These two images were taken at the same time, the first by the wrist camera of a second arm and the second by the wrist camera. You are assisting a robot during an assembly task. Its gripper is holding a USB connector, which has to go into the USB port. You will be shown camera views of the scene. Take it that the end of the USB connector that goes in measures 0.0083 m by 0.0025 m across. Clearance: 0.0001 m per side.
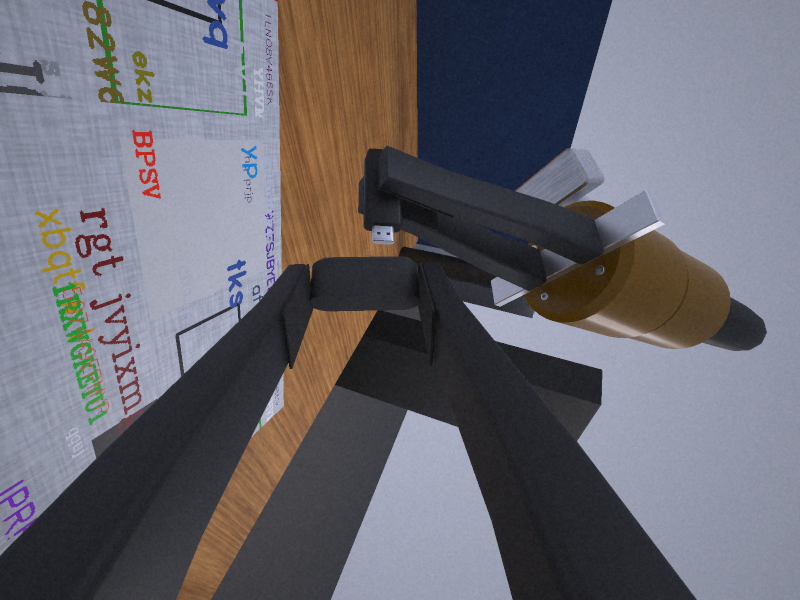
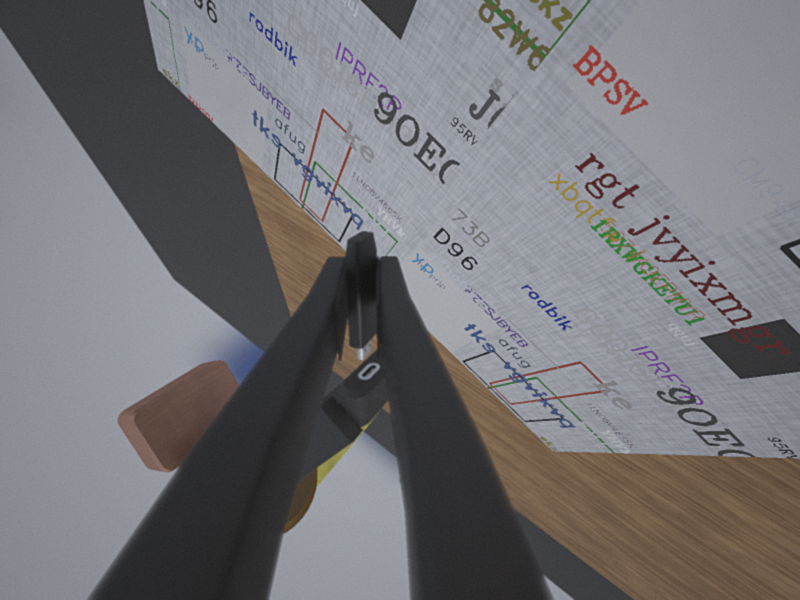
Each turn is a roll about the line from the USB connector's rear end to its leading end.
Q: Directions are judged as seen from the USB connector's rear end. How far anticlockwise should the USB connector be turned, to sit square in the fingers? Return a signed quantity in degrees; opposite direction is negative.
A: 24

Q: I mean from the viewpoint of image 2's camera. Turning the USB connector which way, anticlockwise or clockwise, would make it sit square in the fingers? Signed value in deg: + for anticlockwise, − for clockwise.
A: 24

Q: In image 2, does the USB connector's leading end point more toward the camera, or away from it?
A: away

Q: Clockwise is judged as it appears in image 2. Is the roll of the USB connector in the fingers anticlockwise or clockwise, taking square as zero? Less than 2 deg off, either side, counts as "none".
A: clockwise
